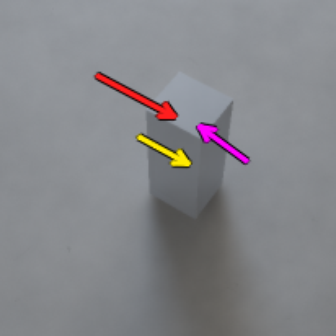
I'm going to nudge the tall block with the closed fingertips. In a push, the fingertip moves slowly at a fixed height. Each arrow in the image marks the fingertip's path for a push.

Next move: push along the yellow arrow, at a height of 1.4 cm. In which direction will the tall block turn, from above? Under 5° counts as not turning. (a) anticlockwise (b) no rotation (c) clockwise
c
